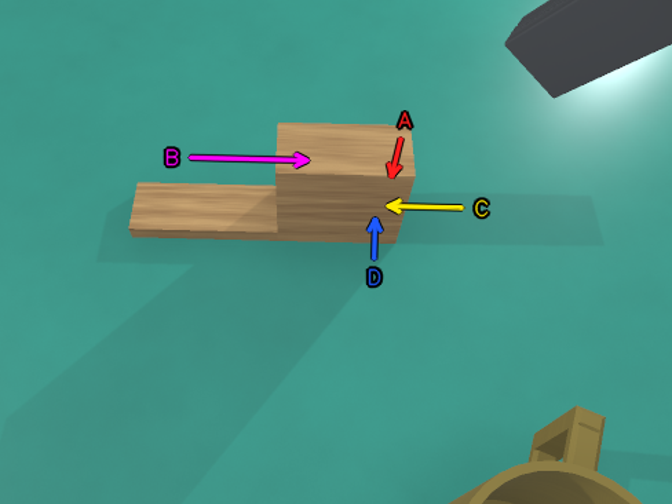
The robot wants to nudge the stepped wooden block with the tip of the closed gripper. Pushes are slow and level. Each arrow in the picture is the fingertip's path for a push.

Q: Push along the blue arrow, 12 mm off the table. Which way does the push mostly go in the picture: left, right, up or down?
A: up

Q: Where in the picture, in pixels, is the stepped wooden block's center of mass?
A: (318, 190)

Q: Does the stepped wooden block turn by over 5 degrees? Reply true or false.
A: true
